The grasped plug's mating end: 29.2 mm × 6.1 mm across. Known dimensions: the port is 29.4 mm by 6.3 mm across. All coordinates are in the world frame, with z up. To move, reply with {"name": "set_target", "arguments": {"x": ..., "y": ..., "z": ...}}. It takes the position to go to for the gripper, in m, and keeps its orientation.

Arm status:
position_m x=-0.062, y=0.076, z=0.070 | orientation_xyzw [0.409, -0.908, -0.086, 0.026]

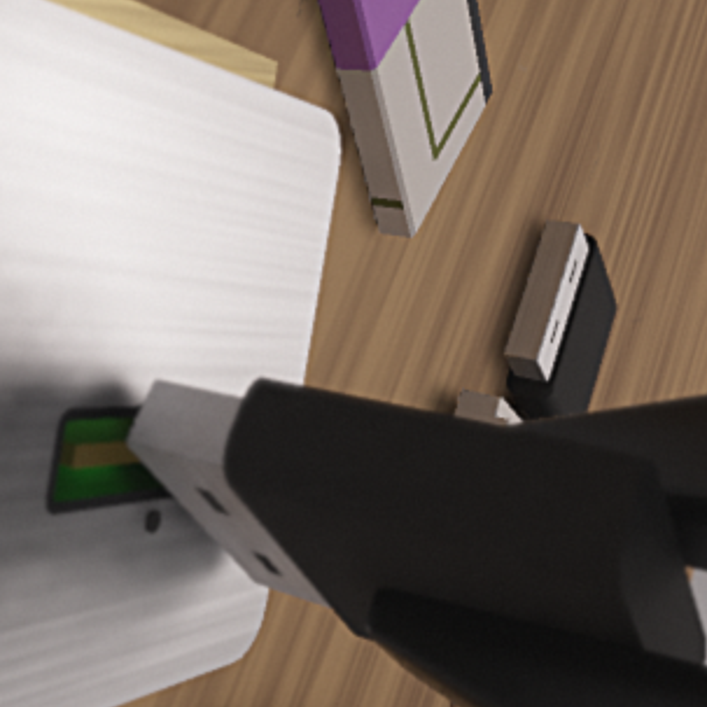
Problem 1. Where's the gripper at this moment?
x=-0.062, y=0.076, z=0.070
